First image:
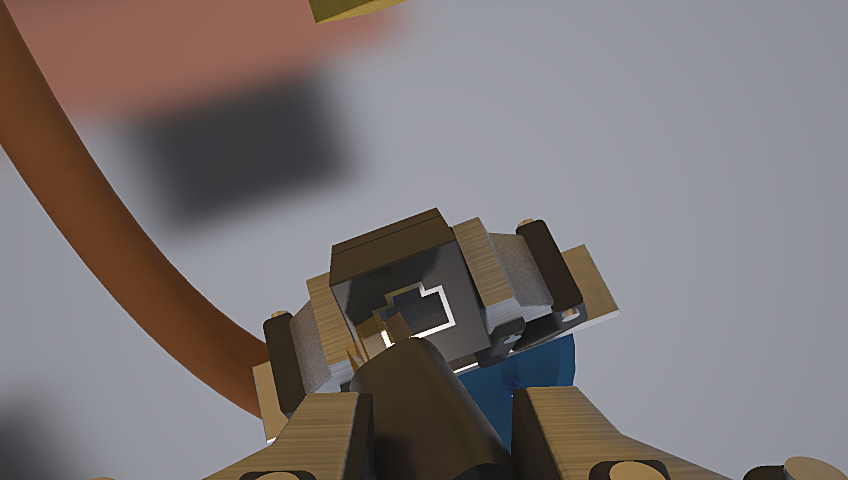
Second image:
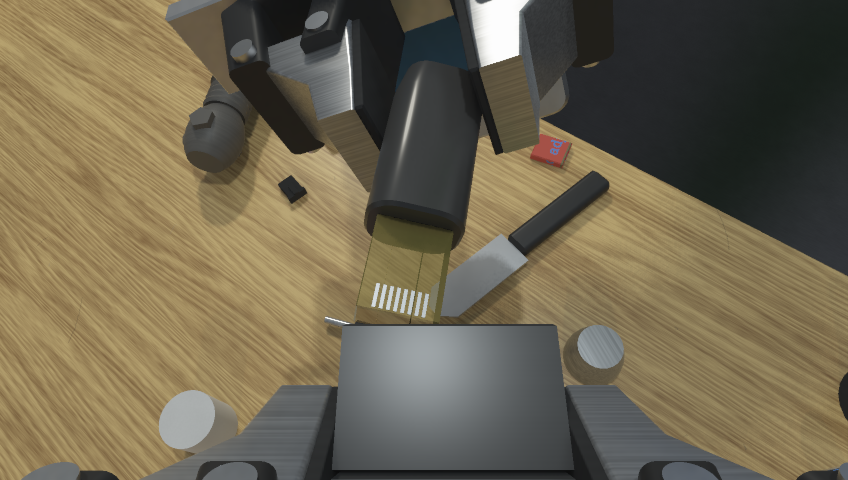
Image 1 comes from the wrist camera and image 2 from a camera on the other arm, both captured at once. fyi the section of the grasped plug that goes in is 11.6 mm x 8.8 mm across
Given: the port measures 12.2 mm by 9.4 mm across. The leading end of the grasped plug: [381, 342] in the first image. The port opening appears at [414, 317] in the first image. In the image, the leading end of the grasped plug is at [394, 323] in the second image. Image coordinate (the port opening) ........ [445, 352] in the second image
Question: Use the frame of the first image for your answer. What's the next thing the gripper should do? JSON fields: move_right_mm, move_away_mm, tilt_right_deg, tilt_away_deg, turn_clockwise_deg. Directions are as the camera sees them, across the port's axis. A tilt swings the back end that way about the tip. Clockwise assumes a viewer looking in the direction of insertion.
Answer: {"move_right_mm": 7.0, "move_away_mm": -1.4, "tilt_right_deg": -9, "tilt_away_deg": 2, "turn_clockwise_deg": 10}
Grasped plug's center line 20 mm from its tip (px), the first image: [409, 398]
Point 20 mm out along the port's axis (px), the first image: [429, 374]
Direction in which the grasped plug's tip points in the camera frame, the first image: [-0.28, -0.26, 0.92]
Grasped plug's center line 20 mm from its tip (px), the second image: [418, 204]
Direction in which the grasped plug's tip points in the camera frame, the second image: [-0.16, 0.88, -0.45]
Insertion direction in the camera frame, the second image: [0.00, 0.89, -0.46]
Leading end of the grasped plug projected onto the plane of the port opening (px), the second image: [393, 352]
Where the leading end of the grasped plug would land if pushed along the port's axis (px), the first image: [379, 331]
